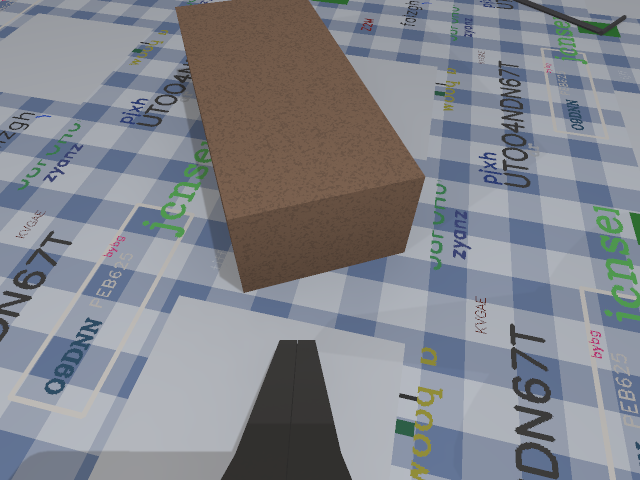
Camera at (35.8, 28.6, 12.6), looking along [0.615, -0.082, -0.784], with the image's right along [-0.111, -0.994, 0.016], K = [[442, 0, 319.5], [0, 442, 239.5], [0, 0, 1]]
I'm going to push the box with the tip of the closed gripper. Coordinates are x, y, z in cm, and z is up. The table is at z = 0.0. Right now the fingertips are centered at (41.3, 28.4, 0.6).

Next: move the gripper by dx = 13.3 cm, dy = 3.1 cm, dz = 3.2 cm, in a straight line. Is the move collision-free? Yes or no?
No
